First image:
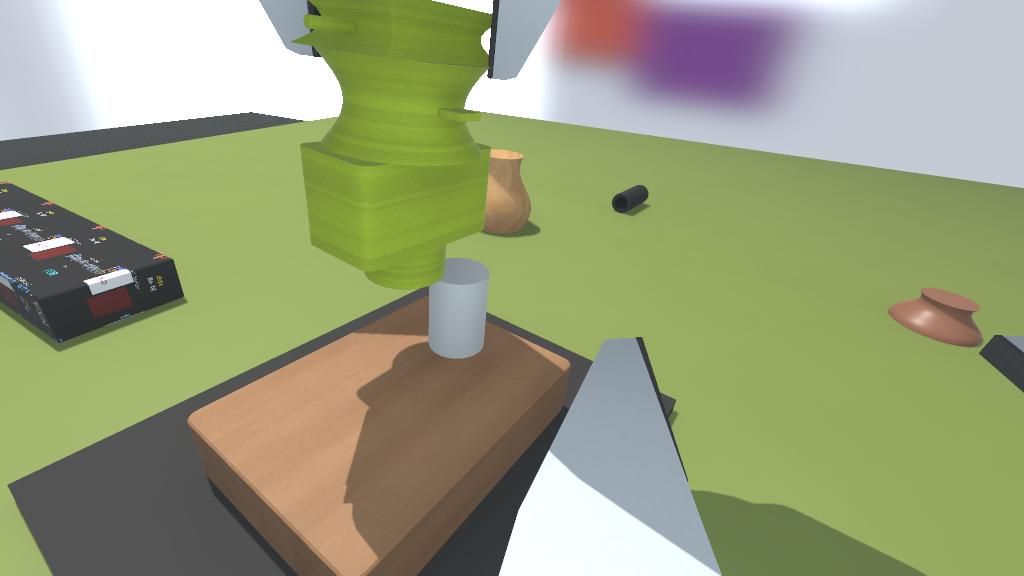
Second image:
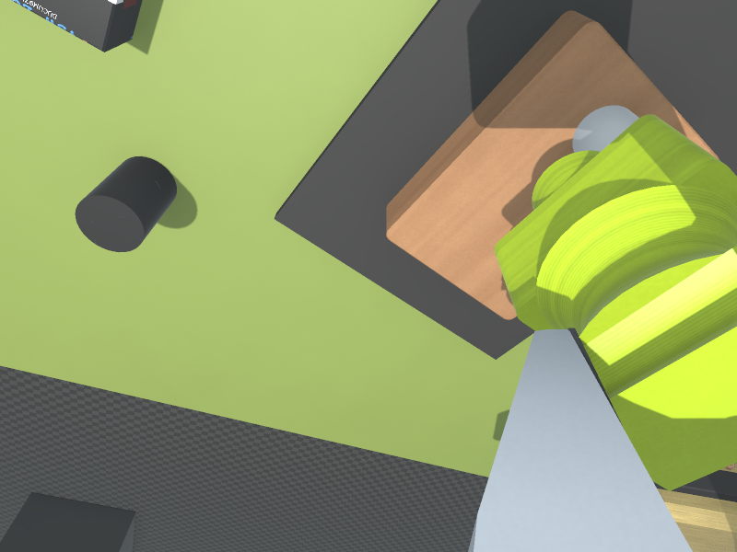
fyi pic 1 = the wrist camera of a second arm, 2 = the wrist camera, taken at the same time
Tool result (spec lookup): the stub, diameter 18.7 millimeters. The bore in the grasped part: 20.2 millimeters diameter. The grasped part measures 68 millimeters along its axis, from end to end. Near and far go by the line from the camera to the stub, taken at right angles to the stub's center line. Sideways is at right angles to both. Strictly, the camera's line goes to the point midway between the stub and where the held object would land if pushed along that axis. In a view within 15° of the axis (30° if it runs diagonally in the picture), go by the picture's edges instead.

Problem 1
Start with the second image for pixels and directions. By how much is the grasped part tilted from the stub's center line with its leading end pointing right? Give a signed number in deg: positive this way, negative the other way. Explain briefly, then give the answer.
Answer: Leading end at [577, 192]
50 mm back along its center line: [672, 322]
If it were straight, that would be at [666, 322]
The difference has a component of 4.3 px right
At about 6.21 px/mm, that's 4.3 / 6.21 = 0.7 mm
Its back end leans asin(0.7 / 50) = 1° that way, so its leading end points left
=> -1
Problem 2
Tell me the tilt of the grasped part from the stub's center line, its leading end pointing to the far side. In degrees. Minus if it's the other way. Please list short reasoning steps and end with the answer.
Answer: Leading end at [577, 192]
50 mm back along its center line: [672, 322]
If it were straight, that would be at [666, 322]
The difference has a component of 2.9 px to the far side
At about 3.94 px/mm, that's 2.9 / 3.94 = 0.7 mm
Its back end leans asin(0.7 / 50) = 1° that way, so its leading end points to the near side
=> -1
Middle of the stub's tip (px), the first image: [459, 270]
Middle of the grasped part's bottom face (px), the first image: [405, 270]
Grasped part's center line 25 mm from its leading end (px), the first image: [405, 188]
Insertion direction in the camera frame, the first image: [-0.10, 0.87, 0.47]
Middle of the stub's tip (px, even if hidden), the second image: [643, 175]
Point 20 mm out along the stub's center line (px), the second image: [681, 214]
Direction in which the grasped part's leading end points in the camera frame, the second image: [0.01, -0.61, 0.79]
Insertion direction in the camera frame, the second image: [0.03, -0.61, 0.79]
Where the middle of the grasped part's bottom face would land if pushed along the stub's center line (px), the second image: [575, 190]
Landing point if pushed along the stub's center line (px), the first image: [405, 274]
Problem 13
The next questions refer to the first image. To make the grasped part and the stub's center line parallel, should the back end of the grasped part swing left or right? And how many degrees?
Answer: 1° left
